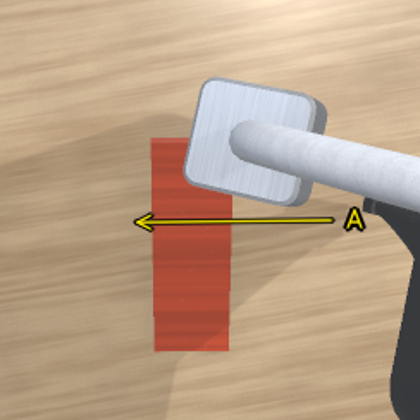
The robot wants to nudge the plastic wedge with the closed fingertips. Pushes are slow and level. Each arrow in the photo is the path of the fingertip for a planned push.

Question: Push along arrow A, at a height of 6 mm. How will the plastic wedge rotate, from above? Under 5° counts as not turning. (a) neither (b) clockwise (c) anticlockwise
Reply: b
